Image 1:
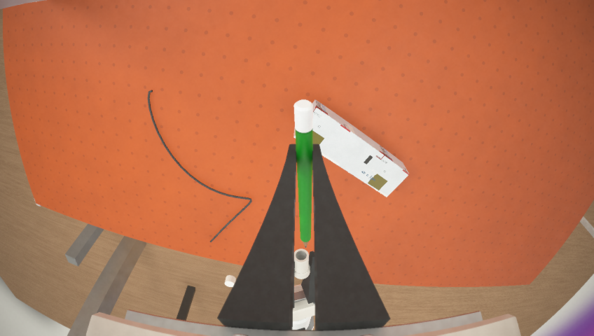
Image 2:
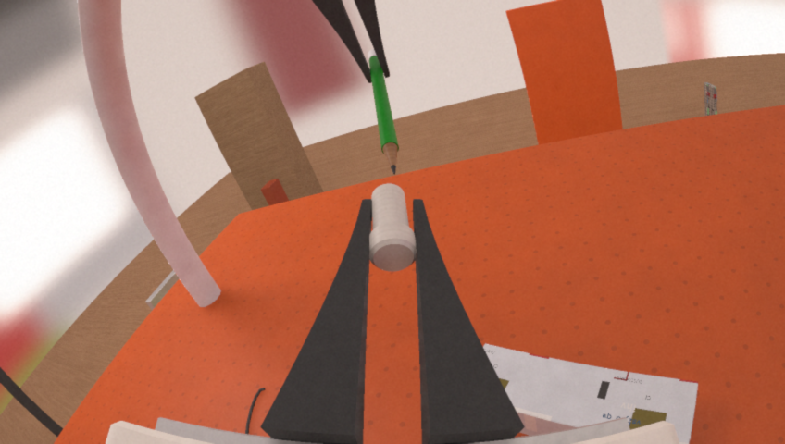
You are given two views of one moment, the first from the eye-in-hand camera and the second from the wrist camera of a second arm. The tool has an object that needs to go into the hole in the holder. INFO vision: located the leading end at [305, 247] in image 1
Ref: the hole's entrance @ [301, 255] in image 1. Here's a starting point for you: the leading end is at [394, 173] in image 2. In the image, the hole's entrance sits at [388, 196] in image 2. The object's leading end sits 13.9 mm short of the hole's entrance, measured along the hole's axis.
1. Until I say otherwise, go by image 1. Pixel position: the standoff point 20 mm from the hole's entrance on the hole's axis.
[300, 243]

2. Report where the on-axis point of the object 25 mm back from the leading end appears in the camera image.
[305, 233]

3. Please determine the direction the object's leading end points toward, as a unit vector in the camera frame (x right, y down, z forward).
[0.03, 0.66, 0.75]

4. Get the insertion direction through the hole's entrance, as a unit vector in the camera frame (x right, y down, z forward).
[0.02, 0.73, 0.68]

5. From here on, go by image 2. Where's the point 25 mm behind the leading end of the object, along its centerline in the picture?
[388, 140]

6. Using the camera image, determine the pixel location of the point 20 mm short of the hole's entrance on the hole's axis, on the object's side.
[385, 169]

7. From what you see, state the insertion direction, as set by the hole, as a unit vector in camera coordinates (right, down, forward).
[0.06, 0.67, -0.74]

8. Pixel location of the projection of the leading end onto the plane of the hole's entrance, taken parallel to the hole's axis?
[396, 193]

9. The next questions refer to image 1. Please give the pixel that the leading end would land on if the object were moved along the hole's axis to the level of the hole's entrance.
[305, 255]

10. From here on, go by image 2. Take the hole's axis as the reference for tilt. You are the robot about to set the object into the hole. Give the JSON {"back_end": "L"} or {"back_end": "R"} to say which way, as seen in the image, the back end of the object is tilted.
{"back_end": "L"}

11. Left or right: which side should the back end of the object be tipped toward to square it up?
Right

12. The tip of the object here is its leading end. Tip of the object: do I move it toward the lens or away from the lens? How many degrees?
Toward the lens, 5°

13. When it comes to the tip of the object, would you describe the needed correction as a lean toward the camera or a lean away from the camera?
Toward

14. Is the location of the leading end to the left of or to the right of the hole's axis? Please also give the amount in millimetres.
Right, 4 mm

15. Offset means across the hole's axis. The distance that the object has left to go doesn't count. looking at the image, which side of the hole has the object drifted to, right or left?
right

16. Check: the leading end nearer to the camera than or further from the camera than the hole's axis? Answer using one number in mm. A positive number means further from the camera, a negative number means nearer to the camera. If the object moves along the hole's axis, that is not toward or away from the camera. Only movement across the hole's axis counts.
-1

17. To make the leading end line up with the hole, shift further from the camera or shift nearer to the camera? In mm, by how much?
Further, 1 mm
